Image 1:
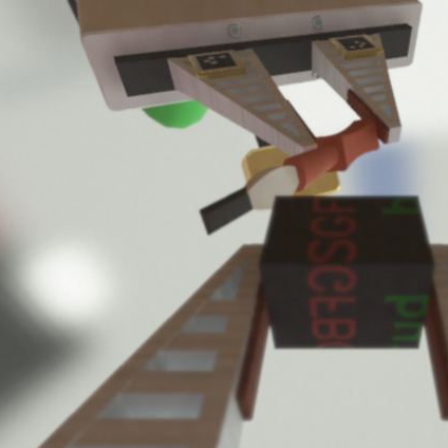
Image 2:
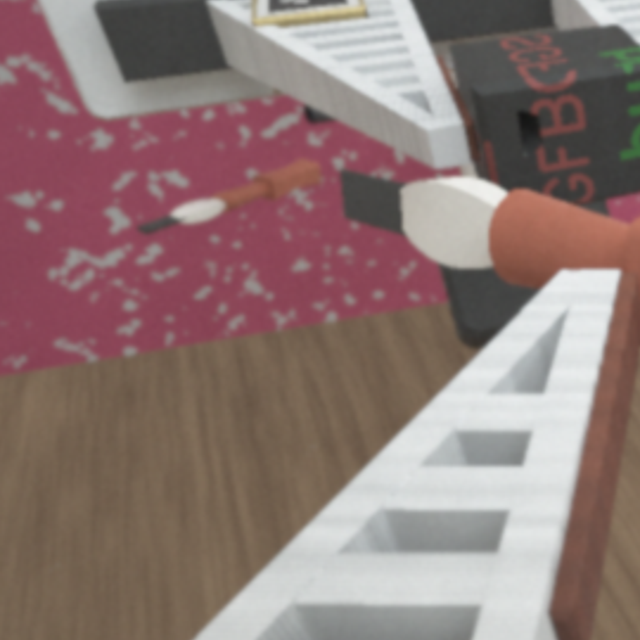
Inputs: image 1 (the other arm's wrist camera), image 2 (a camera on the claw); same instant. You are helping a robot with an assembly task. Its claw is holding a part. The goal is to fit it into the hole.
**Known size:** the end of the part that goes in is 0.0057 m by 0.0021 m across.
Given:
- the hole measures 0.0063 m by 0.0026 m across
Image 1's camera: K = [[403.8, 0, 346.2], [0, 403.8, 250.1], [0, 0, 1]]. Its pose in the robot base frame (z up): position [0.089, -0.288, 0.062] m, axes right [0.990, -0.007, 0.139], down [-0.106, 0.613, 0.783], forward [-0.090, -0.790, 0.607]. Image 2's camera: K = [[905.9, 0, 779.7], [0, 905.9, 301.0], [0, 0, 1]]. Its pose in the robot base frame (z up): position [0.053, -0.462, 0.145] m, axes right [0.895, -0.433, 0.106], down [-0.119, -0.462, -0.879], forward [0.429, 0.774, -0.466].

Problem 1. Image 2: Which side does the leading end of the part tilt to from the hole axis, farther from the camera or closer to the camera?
farther
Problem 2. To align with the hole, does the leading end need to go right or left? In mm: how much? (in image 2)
right, 22 mm
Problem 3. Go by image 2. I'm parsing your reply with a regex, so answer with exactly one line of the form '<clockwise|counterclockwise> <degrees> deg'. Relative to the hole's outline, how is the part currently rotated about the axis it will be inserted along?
clockwise 14 deg
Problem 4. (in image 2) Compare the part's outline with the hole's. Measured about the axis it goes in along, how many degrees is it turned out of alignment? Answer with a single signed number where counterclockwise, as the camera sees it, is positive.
-14 degrees
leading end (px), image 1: (206, 223)
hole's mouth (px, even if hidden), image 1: (316, 247)
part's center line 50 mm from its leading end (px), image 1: (331, 154)
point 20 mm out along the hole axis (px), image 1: (321, 190)
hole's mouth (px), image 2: (530, 132)
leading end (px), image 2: (350, 192)
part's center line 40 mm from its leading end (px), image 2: (586, 254)
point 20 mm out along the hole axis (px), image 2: (570, 197)
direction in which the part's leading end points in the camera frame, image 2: [-0.80, -0.21, 0.57]
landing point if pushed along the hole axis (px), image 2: (346, 170)
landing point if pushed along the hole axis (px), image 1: (197, 244)
